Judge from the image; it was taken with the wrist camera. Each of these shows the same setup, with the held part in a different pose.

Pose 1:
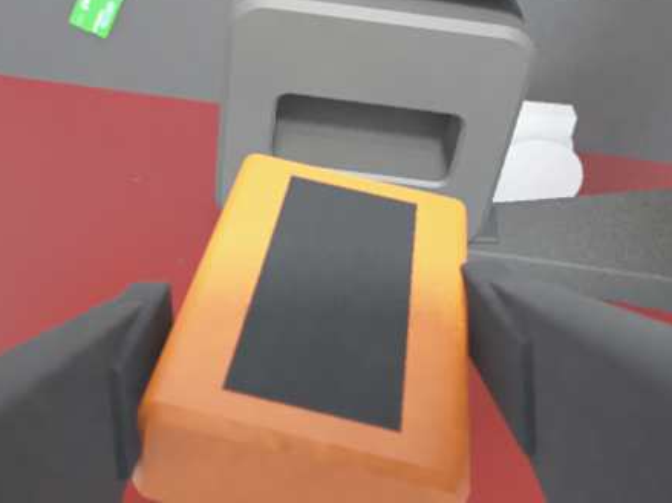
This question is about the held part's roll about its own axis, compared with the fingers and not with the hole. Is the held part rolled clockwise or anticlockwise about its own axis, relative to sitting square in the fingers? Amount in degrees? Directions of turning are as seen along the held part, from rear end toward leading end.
Clockwise, 13°

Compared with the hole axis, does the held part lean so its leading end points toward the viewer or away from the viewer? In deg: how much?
Away, 4°

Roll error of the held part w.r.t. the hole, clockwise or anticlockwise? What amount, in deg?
Clockwise, 2°

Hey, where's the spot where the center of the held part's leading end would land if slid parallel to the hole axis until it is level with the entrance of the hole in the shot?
x=349, y=111

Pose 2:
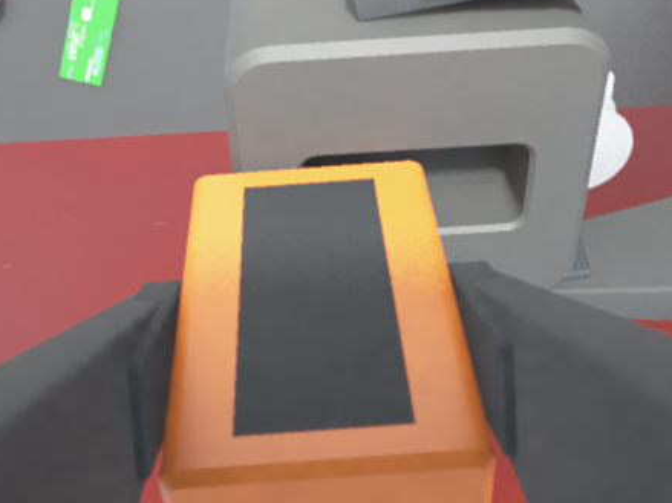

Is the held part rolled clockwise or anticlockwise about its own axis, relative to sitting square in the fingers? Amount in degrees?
Anticlockwise, 1°

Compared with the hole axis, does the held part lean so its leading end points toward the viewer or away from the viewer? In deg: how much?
0°

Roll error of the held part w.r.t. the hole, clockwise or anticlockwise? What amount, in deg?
Anticlockwise, 1°

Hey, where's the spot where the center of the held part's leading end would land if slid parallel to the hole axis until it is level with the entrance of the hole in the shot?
x=310, y=200

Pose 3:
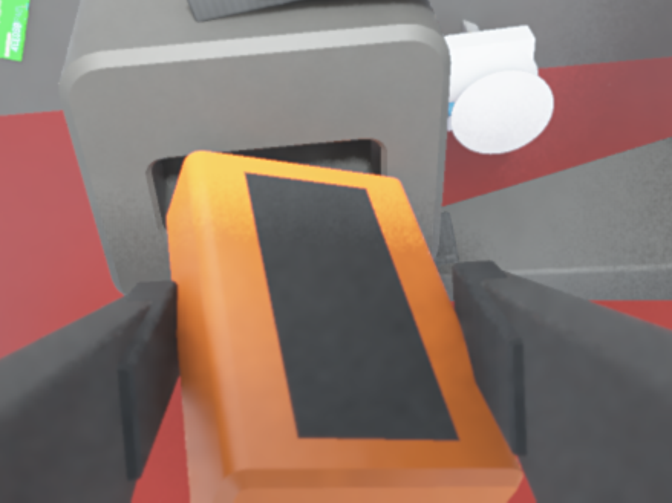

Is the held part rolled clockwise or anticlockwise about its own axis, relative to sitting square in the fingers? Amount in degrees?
Clockwise, 22°

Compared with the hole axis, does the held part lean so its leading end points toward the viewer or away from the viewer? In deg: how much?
Toward, 1°

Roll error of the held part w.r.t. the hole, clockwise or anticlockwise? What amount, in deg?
Clockwise, 22°

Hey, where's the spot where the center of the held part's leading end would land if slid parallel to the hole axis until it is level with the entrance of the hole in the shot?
x=284, y=189

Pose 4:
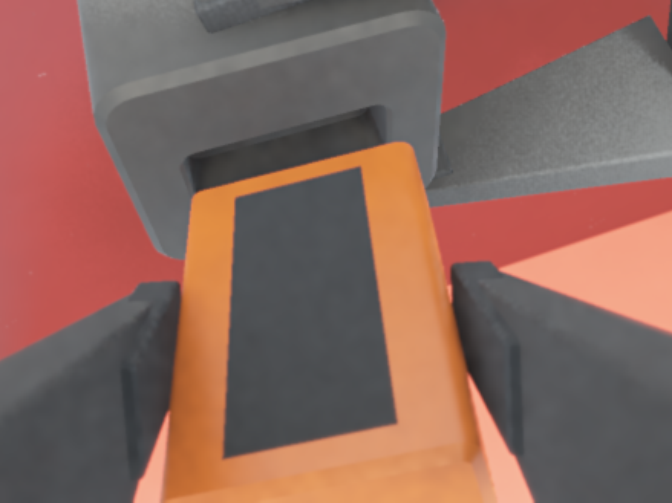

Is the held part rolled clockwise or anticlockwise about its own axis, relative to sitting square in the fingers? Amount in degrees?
Anticlockwise, 14°

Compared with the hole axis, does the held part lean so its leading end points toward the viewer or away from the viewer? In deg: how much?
Away, 17°

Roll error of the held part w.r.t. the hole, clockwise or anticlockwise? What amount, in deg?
Anticlockwise, 9°

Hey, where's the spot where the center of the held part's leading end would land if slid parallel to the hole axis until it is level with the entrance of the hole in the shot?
x=289, y=132

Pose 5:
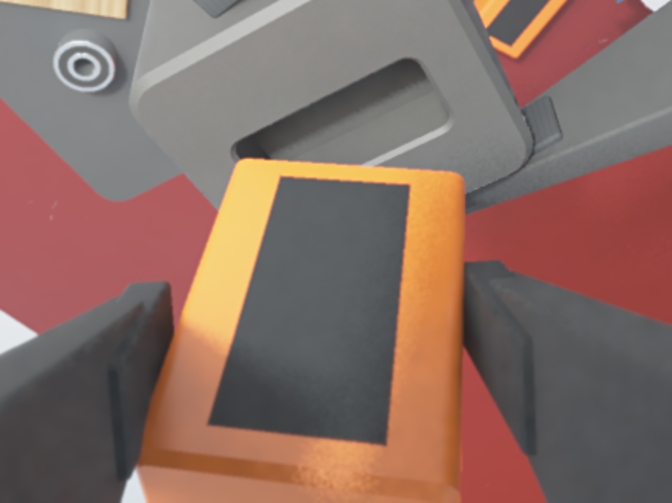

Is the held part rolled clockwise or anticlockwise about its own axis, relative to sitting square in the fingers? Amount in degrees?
0°

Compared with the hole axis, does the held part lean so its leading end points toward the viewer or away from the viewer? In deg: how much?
Away, 2°

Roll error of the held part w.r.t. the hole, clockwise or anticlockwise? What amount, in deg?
Clockwise, 28°

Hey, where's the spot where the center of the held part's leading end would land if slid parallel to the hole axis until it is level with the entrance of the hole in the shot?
x=341, y=136

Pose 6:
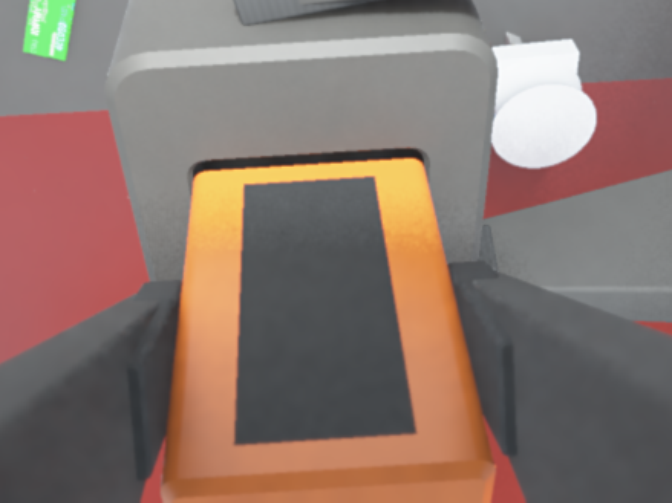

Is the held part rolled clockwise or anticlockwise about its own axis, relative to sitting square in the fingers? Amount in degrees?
0°

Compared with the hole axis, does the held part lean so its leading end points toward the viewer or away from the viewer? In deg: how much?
0°

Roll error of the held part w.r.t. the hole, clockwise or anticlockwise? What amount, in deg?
0°

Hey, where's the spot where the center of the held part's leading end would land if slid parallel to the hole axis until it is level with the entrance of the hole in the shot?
x=310, y=197

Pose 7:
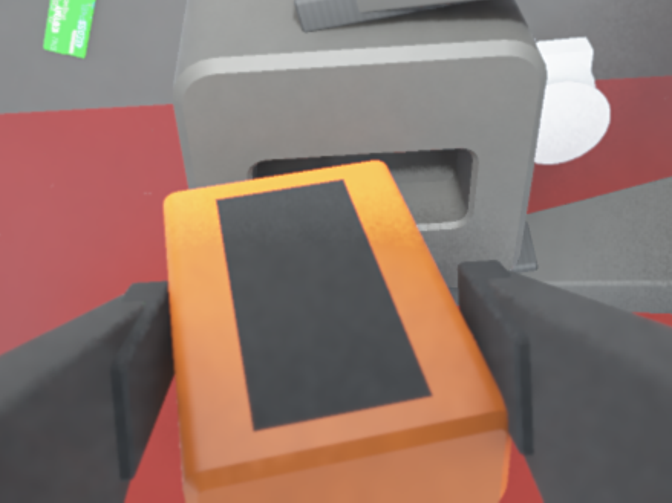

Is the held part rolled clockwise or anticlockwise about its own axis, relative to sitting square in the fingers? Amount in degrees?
0°

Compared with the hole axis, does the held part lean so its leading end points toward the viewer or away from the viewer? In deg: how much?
Away, 6°

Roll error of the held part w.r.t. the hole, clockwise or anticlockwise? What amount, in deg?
0°

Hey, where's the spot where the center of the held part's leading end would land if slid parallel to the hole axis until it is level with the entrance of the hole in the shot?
x=278, y=192

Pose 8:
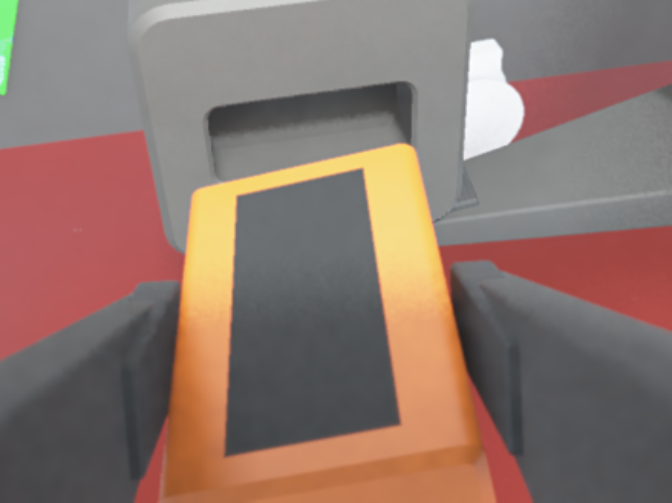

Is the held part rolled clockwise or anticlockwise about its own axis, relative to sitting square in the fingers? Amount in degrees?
Anticlockwise, 12°

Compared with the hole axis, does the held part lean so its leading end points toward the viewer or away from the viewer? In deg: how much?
Toward, 1°

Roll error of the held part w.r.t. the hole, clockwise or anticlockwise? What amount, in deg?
Anticlockwise, 12°

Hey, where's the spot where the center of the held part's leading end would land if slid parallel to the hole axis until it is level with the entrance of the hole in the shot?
x=294, y=139
